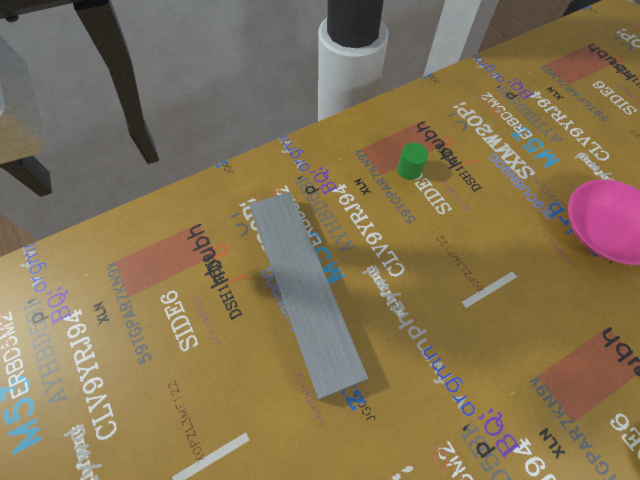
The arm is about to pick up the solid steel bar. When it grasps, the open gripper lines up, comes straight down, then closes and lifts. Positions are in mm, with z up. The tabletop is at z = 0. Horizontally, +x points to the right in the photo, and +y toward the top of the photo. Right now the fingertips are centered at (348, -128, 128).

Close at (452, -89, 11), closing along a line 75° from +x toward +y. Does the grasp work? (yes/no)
no
